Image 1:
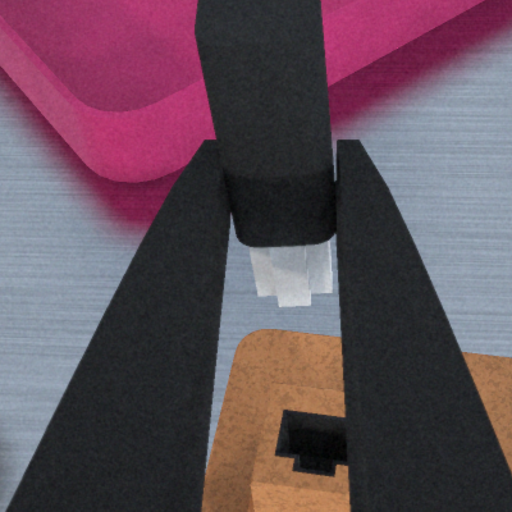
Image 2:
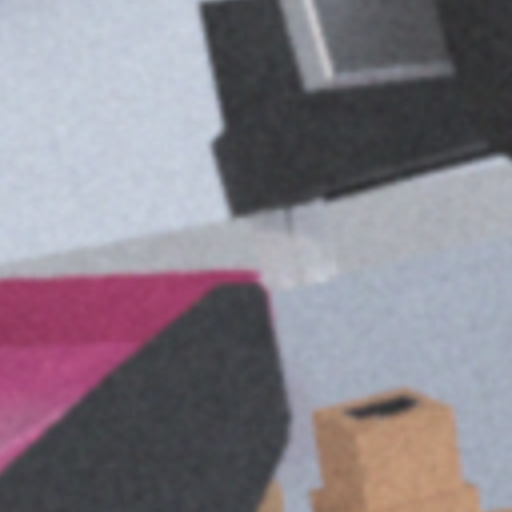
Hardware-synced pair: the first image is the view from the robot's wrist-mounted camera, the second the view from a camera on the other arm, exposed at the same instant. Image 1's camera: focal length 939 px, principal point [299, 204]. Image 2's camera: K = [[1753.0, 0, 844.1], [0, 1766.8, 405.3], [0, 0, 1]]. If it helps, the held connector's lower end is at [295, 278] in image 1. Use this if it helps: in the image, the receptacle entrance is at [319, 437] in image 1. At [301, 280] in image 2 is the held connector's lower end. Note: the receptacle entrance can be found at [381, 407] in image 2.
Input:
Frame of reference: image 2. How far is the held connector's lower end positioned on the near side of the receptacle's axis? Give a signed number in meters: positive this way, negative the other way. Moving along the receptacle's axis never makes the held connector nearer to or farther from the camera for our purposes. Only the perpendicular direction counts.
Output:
-0.0117

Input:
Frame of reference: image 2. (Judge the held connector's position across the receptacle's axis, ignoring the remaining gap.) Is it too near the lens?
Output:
No

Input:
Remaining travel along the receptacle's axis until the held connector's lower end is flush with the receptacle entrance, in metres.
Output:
0.0229 m

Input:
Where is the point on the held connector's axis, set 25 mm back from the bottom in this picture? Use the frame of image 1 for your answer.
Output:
[280, 169]

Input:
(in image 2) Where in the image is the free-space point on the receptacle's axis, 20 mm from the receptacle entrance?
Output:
[367, 302]

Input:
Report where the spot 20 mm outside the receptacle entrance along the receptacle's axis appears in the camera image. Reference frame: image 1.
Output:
[316, 375]

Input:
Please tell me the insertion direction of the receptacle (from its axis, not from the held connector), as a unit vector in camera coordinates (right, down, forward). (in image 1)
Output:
[0.03, 0.65, 0.76]

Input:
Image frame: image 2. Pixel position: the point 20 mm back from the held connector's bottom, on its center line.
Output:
[280, 174]

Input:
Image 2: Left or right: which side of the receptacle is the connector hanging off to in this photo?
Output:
left

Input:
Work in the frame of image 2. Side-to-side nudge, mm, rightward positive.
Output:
11.2 mm

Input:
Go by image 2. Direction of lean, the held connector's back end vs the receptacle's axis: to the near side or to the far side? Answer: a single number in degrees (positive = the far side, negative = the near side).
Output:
-1

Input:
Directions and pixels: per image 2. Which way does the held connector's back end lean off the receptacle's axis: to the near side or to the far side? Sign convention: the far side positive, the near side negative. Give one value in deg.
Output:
-1

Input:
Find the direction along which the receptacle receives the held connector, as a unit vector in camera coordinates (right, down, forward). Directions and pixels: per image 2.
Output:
[0.05, 0.95, 0.30]

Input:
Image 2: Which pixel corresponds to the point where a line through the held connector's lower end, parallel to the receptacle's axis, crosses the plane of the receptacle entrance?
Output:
[318, 398]

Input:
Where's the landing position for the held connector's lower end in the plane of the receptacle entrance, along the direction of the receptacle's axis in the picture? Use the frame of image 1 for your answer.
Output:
[300, 355]

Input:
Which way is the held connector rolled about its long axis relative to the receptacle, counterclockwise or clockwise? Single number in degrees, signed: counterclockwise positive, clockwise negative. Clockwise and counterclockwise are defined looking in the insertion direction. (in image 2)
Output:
9

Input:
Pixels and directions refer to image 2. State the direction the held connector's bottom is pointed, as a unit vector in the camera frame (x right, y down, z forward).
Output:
[0.09, 0.94, 0.33]

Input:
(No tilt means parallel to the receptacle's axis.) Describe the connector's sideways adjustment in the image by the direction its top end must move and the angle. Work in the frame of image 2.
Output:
Right, 3°

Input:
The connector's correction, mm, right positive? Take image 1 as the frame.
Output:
2.5 mm

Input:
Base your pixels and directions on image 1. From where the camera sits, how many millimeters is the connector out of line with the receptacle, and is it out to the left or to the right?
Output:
2.5 mm, to the left

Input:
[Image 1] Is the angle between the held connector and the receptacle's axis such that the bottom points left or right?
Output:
Right
